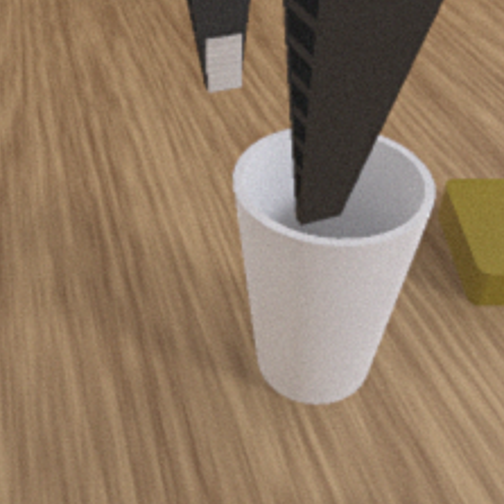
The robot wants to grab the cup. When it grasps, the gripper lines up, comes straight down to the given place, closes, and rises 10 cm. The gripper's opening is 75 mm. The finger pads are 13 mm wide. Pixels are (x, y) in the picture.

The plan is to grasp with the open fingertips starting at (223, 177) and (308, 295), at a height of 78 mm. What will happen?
A finger hits the cup on the way in.
